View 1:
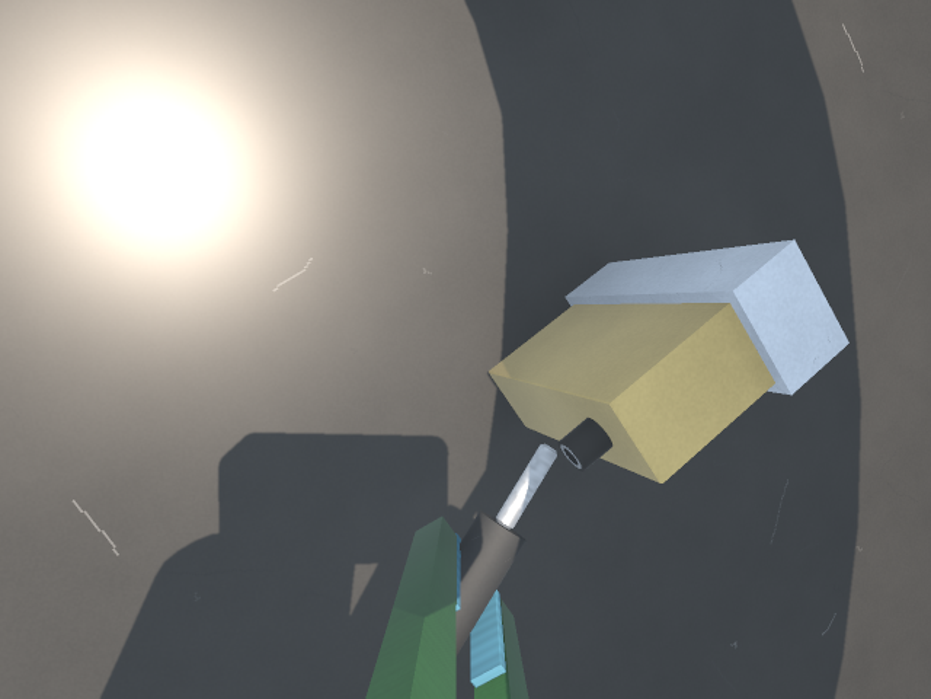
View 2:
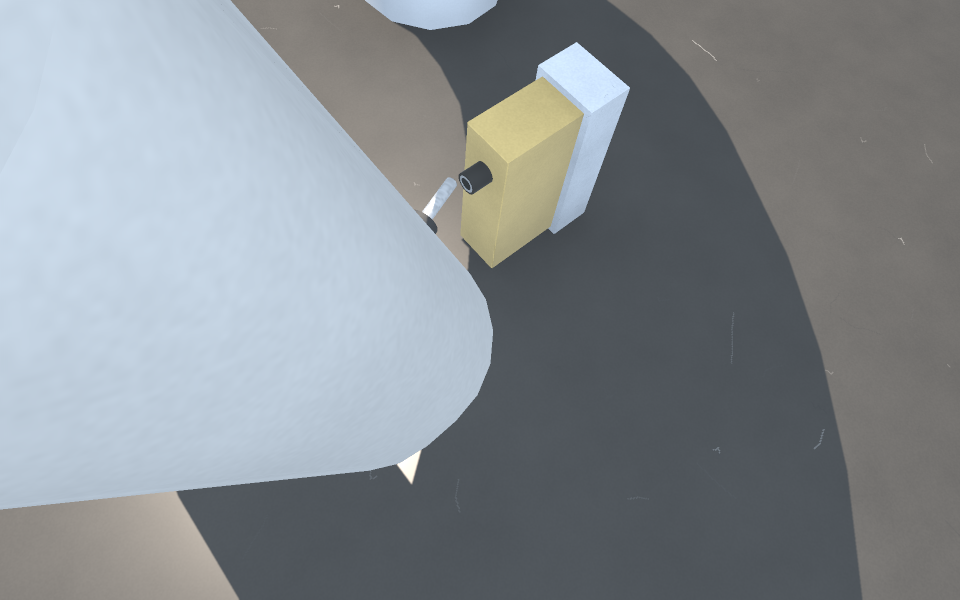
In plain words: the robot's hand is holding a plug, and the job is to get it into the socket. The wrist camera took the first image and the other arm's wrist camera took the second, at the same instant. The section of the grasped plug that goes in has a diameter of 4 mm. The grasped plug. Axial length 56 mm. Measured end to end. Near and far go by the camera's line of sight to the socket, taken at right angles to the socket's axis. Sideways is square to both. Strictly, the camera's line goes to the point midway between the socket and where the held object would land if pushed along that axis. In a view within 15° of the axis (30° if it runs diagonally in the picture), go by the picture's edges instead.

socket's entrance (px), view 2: (466, 184)
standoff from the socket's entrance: 0.0022 m
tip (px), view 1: (550, 447)
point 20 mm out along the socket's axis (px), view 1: (494, 520)
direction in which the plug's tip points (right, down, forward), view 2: [0.49, -0.77, 0.40]
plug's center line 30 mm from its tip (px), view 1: (470, 578)
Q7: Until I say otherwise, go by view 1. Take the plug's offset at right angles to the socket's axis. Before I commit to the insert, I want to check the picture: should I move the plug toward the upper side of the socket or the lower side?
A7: Move it toward the lower side in the picture.
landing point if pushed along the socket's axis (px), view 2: (458, 177)
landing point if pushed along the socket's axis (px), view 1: (558, 440)
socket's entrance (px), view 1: (570, 456)
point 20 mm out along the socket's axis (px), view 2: (415, 216)
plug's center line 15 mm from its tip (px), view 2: (427, 214)
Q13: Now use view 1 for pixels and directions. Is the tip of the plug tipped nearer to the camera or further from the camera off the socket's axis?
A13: nearer
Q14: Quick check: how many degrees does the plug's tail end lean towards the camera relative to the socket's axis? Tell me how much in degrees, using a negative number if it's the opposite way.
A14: -9.1
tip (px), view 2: (452, 180)
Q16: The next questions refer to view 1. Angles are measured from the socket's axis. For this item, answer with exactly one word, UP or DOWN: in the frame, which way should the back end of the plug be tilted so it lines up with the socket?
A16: UP
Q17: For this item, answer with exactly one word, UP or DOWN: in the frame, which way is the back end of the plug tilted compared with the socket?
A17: DOWN
